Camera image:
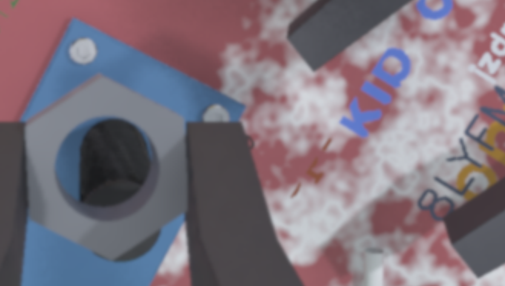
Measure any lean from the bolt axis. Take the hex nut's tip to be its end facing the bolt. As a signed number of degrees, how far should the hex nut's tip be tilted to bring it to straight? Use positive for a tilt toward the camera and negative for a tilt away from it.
+8°

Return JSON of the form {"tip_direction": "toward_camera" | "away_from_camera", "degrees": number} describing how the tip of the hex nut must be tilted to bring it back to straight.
{"tip_direction": "toward_camera", "degrees": 8}

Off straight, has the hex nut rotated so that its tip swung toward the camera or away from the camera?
Away from the camera

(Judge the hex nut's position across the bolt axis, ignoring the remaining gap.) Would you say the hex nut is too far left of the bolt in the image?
Yes

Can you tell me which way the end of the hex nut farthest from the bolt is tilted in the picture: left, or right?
Right

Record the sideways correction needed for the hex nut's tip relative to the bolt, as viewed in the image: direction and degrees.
Right, 3°

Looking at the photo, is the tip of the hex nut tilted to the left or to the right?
To the left.

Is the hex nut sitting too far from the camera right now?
No
